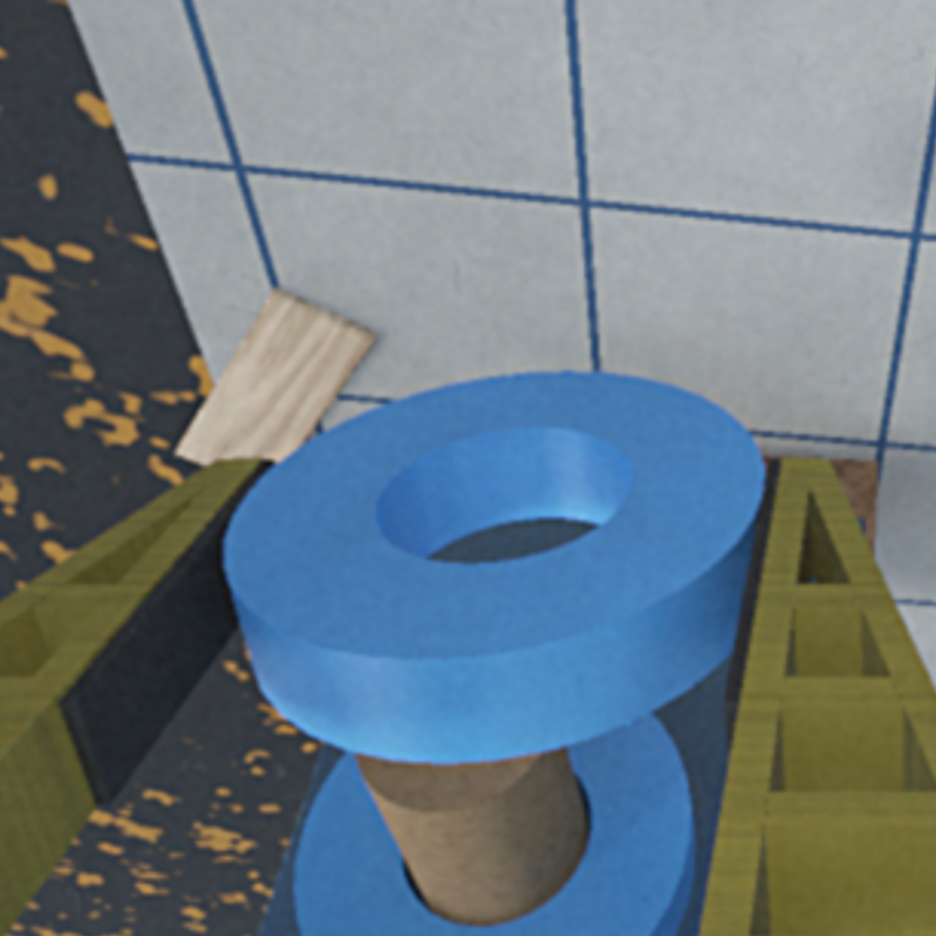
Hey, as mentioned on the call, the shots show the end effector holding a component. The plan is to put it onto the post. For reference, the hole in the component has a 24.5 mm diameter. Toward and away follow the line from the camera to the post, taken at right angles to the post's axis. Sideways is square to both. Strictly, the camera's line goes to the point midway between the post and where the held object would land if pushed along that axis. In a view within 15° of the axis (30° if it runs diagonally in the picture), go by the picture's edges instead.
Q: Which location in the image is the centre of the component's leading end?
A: (522, 584)

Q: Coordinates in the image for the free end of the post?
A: (455, 720)

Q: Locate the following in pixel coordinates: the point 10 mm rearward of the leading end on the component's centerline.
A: (508, 502)

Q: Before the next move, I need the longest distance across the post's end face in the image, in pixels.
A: 209 px

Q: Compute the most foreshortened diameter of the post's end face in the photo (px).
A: 164 px

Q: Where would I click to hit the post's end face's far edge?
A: (432, 643)

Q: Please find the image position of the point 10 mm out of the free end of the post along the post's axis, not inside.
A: (438, 676)

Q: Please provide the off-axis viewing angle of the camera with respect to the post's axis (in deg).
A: 31 deg

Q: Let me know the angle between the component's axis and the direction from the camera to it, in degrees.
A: 55 deg

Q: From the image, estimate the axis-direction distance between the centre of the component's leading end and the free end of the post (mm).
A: 27.2 mm

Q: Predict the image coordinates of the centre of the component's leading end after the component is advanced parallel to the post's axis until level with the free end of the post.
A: (556, 714)

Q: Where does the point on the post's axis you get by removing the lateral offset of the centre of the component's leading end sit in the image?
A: (405, 589)

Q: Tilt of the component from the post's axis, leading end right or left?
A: Left

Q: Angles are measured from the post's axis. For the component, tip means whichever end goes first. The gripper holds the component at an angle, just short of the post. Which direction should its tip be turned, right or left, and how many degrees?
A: Right, 6 degrees

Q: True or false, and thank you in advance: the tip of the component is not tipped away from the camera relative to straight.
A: True

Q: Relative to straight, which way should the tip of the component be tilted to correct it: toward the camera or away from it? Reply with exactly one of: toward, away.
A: away
